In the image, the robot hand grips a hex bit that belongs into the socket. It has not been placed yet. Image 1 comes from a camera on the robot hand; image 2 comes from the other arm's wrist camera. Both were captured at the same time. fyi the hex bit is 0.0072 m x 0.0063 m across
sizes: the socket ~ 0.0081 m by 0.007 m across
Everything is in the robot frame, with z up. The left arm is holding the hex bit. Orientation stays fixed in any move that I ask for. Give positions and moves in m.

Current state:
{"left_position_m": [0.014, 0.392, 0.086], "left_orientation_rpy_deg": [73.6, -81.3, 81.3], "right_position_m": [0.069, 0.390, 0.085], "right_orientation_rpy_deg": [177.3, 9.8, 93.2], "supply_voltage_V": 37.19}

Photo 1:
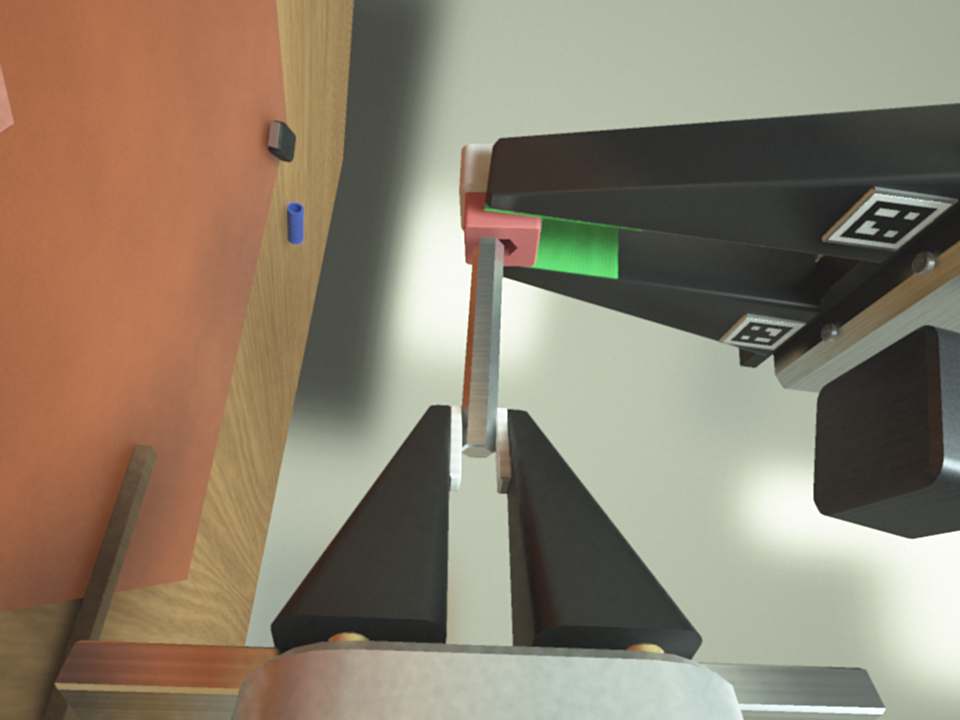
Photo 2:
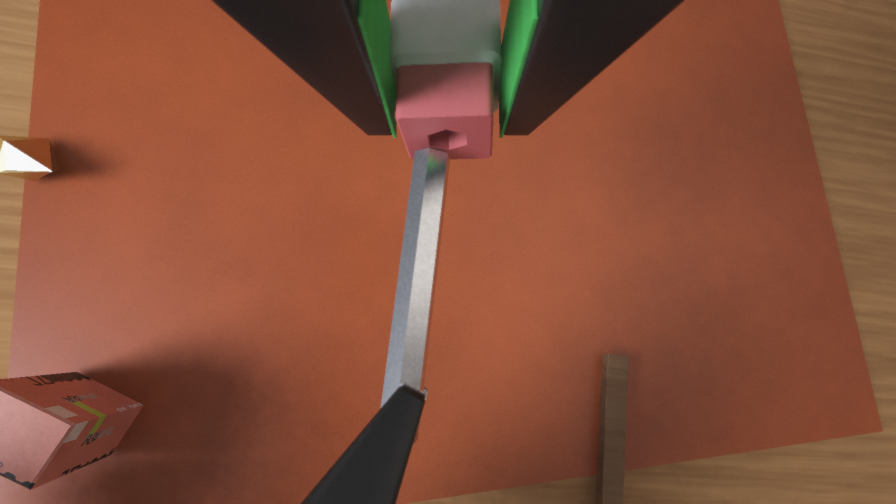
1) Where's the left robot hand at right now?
[0.014, 0.392, 0.086]
